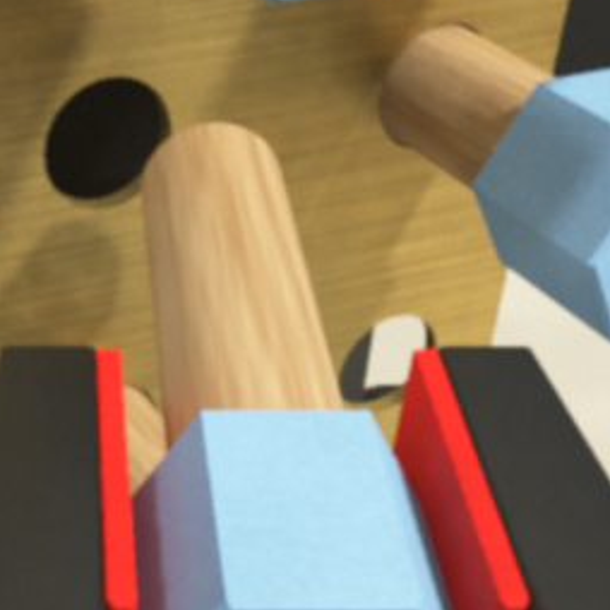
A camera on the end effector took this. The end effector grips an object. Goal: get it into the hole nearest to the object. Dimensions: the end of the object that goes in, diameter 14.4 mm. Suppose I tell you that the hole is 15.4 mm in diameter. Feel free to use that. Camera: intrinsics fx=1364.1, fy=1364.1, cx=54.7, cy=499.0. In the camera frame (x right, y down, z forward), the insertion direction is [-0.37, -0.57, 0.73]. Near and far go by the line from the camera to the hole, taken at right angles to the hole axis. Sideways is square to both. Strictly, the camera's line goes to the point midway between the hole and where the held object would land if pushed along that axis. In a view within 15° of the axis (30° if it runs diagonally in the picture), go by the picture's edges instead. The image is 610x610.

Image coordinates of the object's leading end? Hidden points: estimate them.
(209, 179)
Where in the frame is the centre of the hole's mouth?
(108, 144)
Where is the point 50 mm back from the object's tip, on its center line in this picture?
(265, 491)
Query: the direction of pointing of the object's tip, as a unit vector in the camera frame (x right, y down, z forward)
[0.00, -0.65, 0.76]
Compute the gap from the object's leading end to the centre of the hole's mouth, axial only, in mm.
13.4 mm
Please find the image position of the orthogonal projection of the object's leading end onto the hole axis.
(160, 194)
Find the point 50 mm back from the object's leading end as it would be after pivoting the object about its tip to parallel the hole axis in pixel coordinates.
(502, 439)
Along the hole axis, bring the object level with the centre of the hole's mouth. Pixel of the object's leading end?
(154, 130)
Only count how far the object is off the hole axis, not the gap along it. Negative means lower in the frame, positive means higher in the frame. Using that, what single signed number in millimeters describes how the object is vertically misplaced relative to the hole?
+4.5 mm
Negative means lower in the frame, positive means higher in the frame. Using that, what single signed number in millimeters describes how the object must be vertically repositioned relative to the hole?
-4.5 mm
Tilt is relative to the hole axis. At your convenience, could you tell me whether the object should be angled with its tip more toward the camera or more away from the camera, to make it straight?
Toward
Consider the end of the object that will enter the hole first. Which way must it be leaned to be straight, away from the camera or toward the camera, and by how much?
Toward the camera, 14°
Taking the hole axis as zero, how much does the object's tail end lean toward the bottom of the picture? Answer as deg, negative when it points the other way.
+17
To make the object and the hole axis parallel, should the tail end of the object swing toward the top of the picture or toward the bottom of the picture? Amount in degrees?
Up, 17°
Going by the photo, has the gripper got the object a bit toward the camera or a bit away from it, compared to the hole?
A bit away from the camera, 3.4 mm.
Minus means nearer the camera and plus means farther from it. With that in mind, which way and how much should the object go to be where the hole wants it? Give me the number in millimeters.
-3.4 mm
